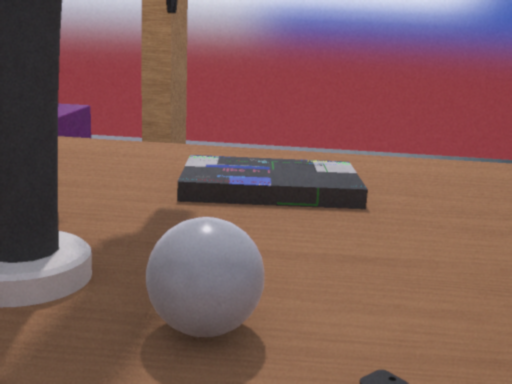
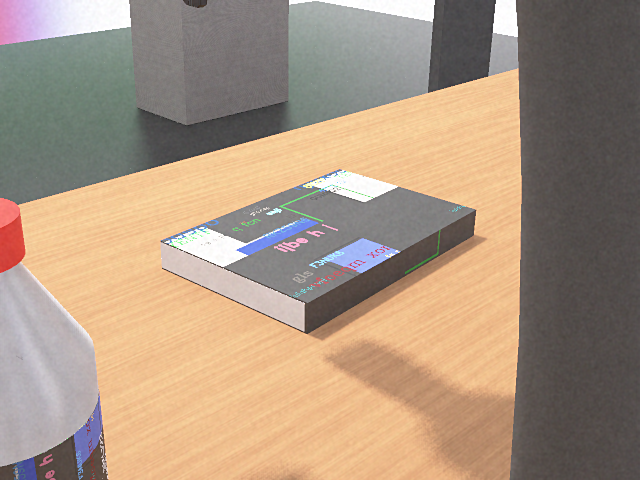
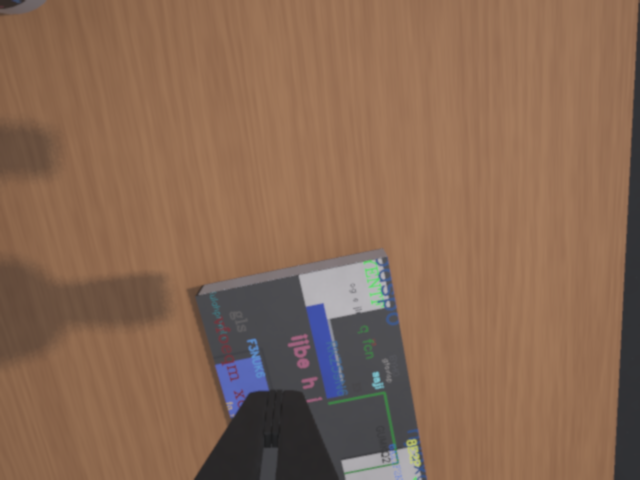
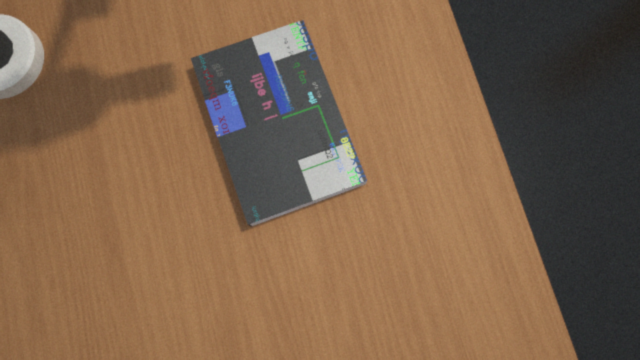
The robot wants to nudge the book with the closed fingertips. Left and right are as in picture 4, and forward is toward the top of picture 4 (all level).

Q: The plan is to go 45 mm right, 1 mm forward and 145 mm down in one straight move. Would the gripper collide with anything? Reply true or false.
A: false
